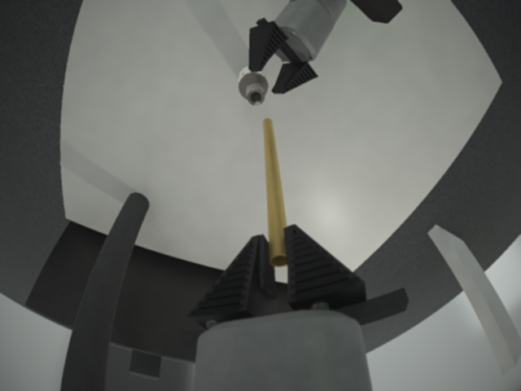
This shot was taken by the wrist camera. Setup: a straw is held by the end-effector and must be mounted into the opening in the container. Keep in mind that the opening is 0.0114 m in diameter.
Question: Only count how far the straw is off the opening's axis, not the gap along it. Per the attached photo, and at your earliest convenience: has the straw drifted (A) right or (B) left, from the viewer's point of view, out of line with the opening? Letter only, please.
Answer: A
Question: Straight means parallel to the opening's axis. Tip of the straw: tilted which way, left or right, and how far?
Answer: 4° to the right
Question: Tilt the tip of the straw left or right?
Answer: Left
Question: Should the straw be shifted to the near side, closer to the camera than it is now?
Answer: Yes
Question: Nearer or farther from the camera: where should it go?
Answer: nearer
